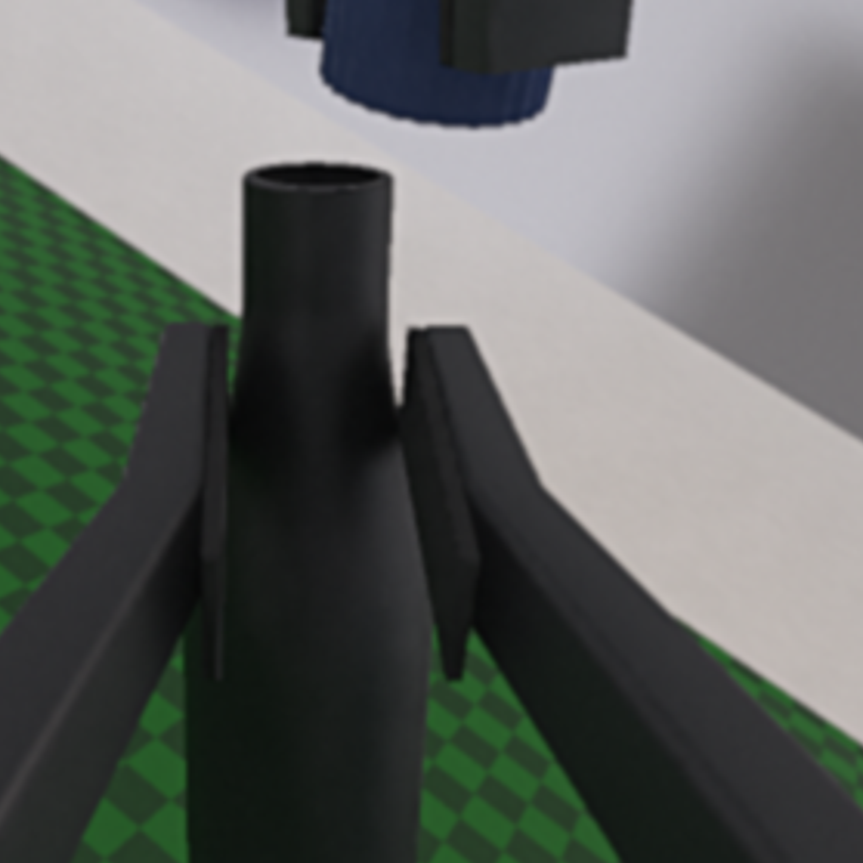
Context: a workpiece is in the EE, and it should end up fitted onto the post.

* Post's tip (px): (318, 174)
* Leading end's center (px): (432, 84)
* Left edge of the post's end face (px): (242, 173)
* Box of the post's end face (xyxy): [242, 161, 395, 190]
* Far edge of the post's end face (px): (321, 161)
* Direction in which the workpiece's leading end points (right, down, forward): [-0.09, 0.82, 0.57]
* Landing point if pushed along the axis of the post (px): (425, 200)
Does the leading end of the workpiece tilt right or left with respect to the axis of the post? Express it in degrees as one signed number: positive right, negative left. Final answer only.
-7
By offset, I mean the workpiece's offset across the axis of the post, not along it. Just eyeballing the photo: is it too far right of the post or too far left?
It's too far right.
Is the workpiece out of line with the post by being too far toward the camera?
Yes
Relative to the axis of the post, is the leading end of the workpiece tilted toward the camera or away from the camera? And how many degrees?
12° away
